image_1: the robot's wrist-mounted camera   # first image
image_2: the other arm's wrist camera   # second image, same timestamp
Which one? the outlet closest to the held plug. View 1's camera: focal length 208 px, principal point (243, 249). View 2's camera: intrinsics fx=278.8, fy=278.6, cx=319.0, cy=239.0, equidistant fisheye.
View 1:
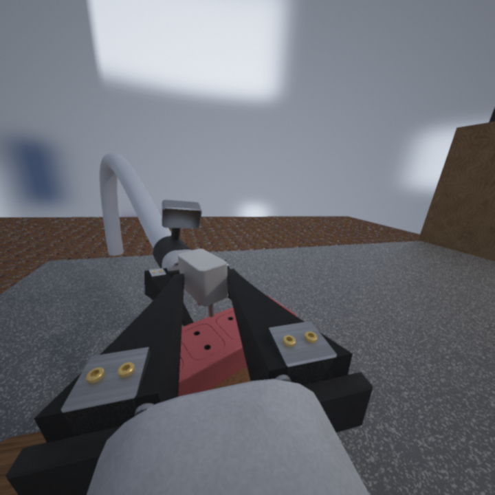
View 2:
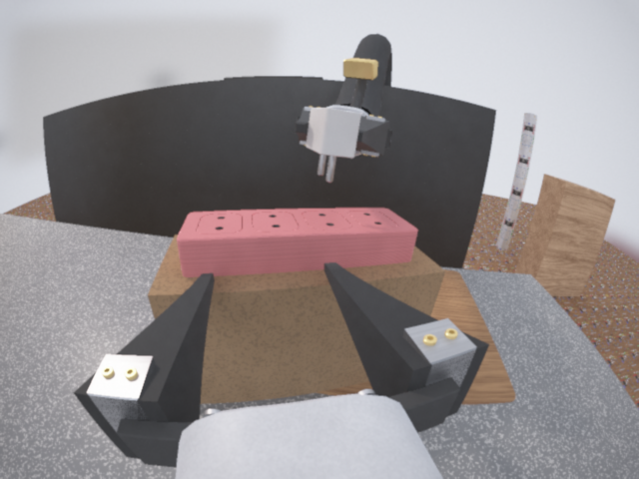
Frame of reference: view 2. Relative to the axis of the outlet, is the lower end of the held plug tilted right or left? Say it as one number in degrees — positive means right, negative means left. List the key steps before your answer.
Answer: Lower end at (324, 177)
30 mm back along its center line: (331, 132)
If it were straight, that would be at (328, 132)
The difference has a component of 2.9 px right
At about 1.58 px/mm, that's 2.9 / 1.58 = 1.8 mm
Its upper end leans asin(1.8 / 30) = 3° that way, so its lower end points left
Answer: -3
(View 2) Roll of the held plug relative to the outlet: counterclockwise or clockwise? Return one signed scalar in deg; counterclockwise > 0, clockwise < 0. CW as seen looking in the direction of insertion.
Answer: 1
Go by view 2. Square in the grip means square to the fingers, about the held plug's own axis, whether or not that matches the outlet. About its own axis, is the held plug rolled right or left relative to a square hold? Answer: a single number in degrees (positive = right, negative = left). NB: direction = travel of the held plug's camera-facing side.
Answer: 27
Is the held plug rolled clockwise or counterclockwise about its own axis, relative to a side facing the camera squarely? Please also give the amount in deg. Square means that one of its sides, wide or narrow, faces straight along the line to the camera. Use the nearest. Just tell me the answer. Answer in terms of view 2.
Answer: Counterclockwise, 19°
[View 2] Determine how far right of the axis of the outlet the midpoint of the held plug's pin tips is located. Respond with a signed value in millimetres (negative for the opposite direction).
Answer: -3.2
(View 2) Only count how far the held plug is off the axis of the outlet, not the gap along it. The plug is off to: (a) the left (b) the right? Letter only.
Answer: a
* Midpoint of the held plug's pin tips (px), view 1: (205, 309)
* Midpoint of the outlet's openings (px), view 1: (201, 339)
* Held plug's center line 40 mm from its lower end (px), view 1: (201, 264)
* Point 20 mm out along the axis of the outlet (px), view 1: (201, 320)
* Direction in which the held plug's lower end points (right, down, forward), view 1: [0.01, 0.94, 0.35]
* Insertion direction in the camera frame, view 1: [-0.05, 0.94, 0.33]
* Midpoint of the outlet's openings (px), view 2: (325, 219)
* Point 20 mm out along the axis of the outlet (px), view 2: (328, 191)
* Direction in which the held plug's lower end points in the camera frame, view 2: [-0.13, 0.90, 0.41]
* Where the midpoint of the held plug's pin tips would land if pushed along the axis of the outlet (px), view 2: (321, 219)
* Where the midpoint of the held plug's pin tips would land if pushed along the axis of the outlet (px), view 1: (205, 338)
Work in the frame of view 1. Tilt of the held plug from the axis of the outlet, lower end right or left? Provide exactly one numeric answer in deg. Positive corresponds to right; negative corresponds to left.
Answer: 3
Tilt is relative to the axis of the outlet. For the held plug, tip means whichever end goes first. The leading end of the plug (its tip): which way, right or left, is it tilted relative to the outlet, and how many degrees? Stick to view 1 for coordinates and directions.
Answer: Right, 3°
